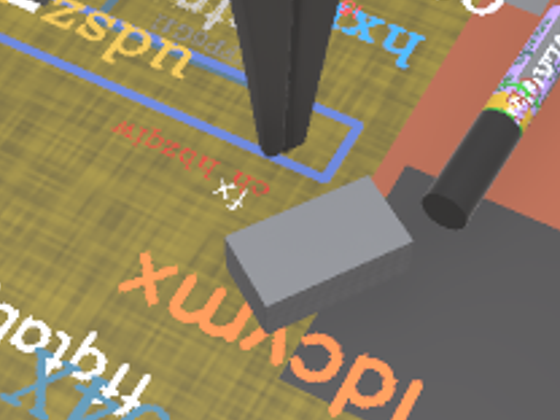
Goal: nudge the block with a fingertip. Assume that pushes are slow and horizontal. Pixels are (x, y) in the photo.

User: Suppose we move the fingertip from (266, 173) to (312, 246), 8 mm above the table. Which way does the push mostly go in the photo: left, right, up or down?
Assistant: down

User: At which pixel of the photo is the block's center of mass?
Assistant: (318, 254)

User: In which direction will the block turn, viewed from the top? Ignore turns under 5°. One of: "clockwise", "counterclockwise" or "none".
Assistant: none
